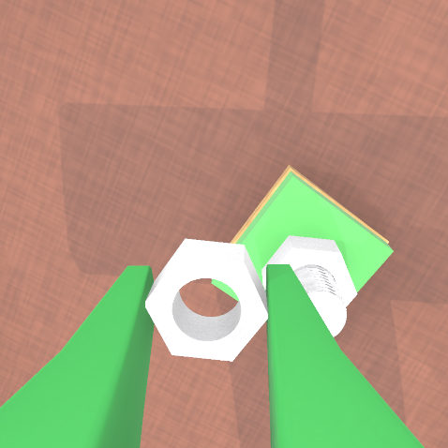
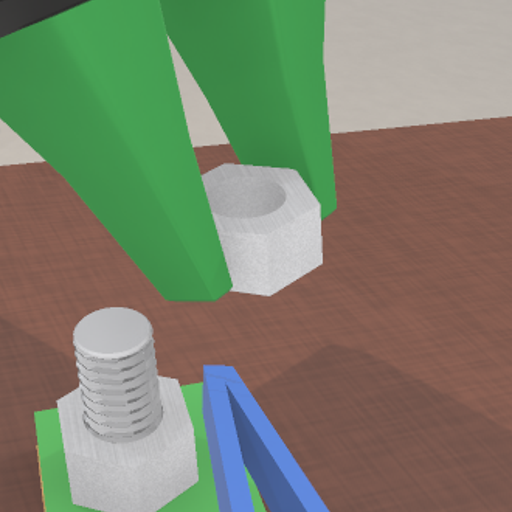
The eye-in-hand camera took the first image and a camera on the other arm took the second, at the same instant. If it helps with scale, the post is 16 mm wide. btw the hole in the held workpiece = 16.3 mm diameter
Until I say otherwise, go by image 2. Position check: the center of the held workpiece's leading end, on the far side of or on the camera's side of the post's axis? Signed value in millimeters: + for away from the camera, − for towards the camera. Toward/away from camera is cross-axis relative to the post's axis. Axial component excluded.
+13.1
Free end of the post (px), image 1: (318, 317)
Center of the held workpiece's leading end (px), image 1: (210, 288)
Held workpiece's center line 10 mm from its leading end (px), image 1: (207, 304)
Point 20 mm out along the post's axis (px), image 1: (329, 353)
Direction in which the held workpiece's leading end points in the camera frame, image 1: [0.03, -0.35, 0.94]
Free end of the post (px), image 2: (112, 329)
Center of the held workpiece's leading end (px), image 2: (248, 255)
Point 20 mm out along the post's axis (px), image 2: (100, 241)
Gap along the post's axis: 5.7 mm
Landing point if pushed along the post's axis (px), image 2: (250, 279)
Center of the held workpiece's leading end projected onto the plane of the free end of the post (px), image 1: (211, 280)
